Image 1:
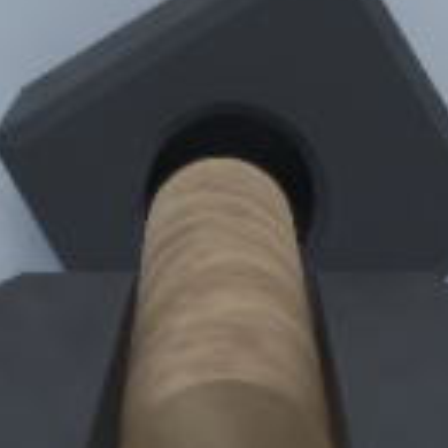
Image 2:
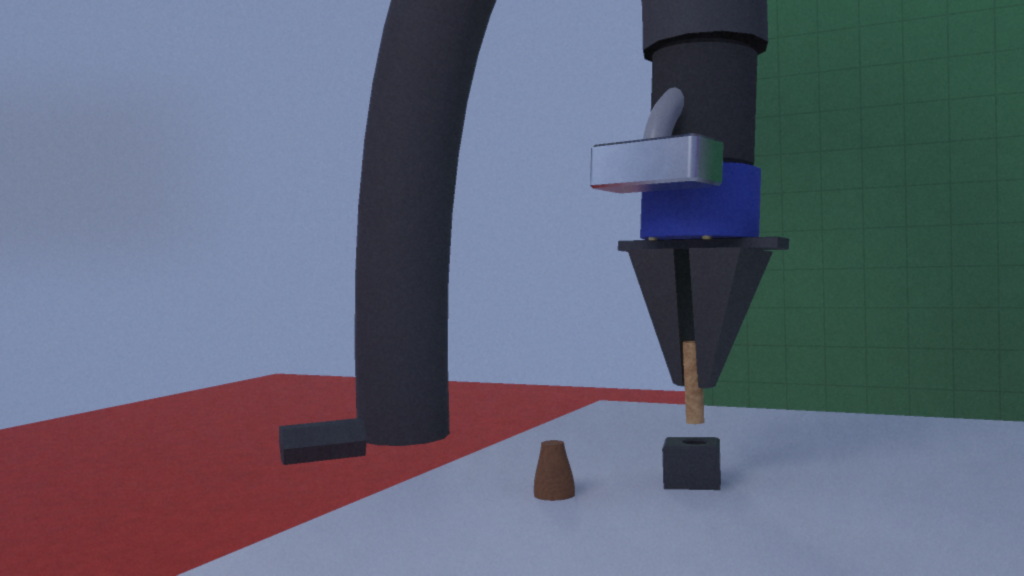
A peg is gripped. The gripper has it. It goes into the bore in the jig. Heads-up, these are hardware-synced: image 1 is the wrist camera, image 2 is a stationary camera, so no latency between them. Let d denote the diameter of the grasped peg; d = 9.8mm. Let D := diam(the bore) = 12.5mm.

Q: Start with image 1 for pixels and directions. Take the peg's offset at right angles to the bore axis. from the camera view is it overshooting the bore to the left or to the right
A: to the left
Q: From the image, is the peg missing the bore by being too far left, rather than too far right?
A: Yes
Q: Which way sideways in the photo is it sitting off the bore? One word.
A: left
